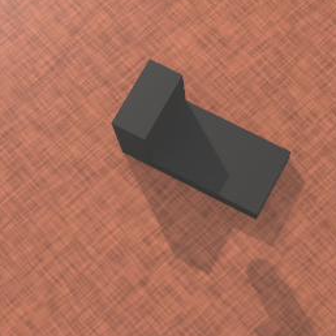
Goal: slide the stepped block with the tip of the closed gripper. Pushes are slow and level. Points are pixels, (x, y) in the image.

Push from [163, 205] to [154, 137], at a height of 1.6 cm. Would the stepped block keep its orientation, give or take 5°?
No
